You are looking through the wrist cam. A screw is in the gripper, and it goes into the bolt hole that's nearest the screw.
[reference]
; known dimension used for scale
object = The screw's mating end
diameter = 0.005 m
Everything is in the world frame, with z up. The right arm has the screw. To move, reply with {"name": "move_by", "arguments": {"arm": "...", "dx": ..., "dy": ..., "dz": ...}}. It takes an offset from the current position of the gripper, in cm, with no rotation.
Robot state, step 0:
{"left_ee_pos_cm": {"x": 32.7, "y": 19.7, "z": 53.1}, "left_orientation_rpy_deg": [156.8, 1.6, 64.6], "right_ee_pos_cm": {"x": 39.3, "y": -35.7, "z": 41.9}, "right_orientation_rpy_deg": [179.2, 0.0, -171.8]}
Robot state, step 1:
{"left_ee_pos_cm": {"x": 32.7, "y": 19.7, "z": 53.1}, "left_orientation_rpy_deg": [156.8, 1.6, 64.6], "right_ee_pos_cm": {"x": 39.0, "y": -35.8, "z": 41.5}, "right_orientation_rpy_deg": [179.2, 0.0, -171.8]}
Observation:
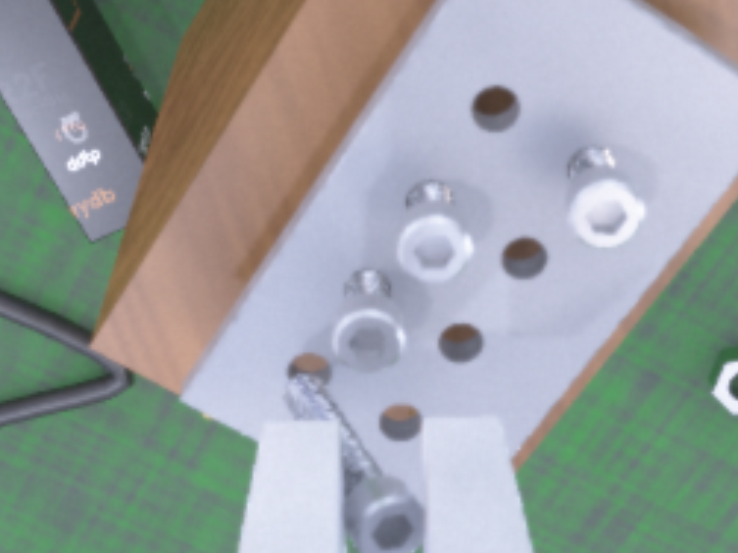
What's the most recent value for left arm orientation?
[156.8, 1.6, 64.6]
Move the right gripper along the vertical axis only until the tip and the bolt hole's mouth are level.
{"name": "move_by", "arguments": {"arm": "right", "dx": 0.0, "dy": 0.0, "dz": -0.5}}
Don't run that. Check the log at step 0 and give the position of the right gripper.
{"x": 39.3, "y": -35.7, "z": 41.9}
